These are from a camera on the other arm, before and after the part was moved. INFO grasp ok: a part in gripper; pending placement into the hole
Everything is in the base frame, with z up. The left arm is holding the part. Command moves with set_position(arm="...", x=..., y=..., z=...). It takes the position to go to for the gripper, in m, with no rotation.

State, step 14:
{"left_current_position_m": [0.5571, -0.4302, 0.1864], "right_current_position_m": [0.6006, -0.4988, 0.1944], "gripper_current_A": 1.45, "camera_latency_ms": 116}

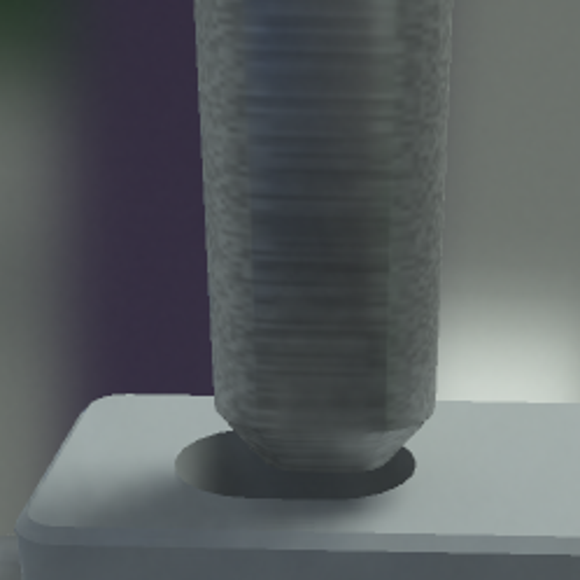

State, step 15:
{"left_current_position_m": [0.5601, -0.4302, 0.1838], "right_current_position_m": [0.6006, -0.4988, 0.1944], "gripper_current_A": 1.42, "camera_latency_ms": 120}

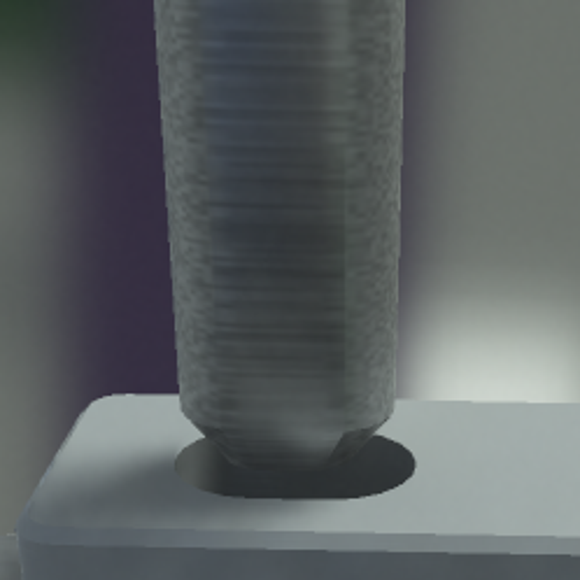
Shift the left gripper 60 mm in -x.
set_position(arm="left", x=0.5001, y=-0.4302, z=0.1838)
